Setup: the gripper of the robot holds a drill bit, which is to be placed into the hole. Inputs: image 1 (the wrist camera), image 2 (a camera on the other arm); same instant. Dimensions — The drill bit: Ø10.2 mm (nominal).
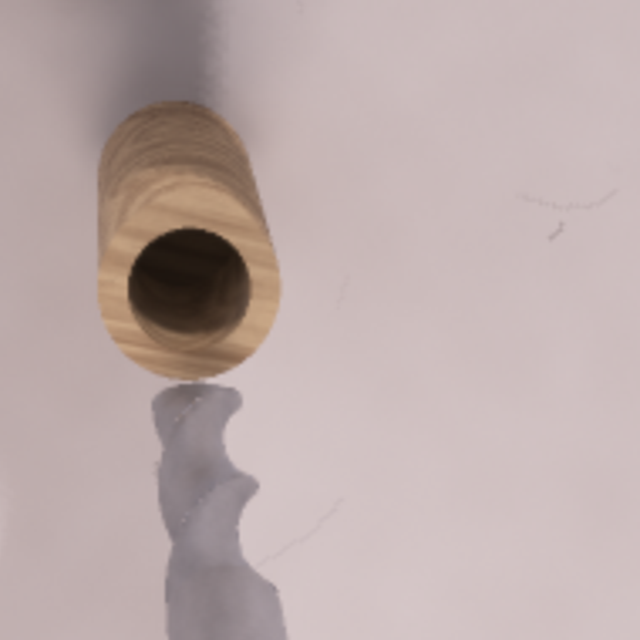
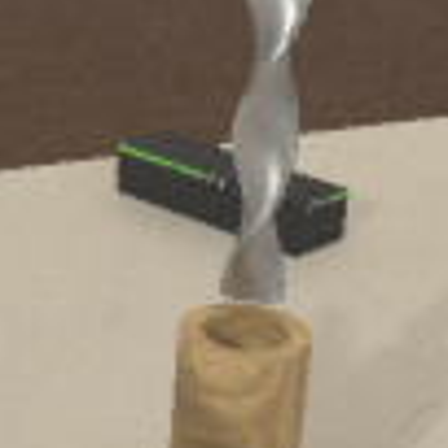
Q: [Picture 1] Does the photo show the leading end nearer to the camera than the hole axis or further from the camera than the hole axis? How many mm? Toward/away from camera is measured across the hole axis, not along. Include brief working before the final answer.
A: Picture 1: leading end at (197, 402), hole at (189, 290)
Picture 2: leading end at (250, 296), hole at (245, 330)
Let g be the gap along the axis, d the offset away from picture 1's camera, and s the offset to the right in picture 1
s ≈ -0.7 mm
In picture 1 it looks 11.9 mm out along the axis: 0.28 g + 0.96 d + 0.01 s = 11.9
In picture 2 it looks 5.4 mm out along the axis: 0.9 g + 0.43 d - 0.01 s = 5.4
Solving: g = 0.1 mm, d = 12.4 mm
Final answer: 12.4 mm further
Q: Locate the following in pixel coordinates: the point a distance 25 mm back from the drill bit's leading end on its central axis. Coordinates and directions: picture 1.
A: (208, 486)
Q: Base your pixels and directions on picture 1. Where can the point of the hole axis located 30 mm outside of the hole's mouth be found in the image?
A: (201, 382)
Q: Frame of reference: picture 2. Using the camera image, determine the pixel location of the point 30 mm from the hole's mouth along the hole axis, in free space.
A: (262, 140)
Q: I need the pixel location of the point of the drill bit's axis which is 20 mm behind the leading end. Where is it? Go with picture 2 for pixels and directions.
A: (261, 176)
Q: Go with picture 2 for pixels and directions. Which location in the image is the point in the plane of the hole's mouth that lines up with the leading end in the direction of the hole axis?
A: (250, 297)
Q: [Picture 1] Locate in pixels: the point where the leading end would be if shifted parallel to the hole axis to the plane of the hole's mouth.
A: (197, 402)
